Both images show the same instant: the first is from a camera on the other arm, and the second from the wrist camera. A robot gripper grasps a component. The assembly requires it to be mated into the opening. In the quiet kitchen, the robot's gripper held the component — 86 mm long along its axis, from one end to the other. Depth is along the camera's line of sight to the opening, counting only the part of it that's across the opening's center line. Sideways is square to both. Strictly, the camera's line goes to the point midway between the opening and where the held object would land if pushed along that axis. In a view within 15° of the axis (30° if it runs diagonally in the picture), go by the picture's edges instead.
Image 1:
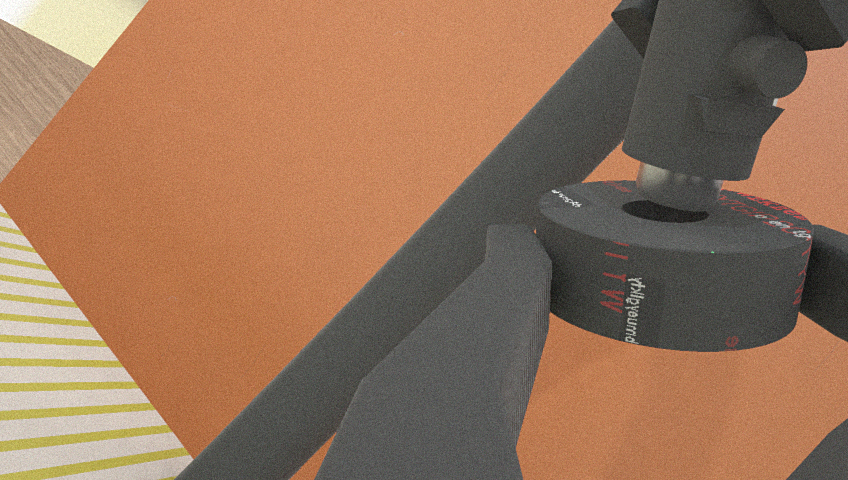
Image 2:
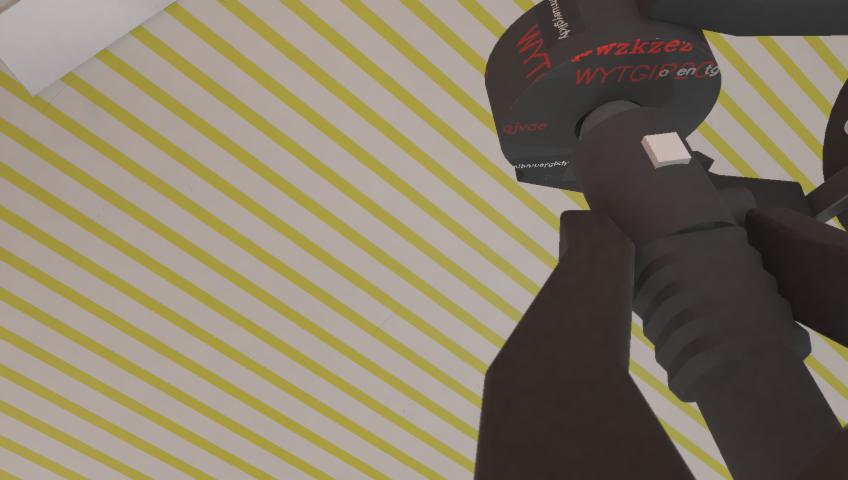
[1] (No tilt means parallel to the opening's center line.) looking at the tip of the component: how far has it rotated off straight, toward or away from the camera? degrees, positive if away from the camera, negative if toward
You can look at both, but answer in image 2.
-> +4°
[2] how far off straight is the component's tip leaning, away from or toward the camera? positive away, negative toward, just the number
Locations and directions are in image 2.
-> +4°
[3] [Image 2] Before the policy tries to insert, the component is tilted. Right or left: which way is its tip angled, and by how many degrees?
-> Left, 7 degrees
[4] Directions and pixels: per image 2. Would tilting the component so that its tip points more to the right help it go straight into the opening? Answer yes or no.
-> yes
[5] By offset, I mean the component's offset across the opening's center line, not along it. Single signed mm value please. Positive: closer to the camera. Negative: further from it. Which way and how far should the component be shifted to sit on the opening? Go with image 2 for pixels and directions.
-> -2.5
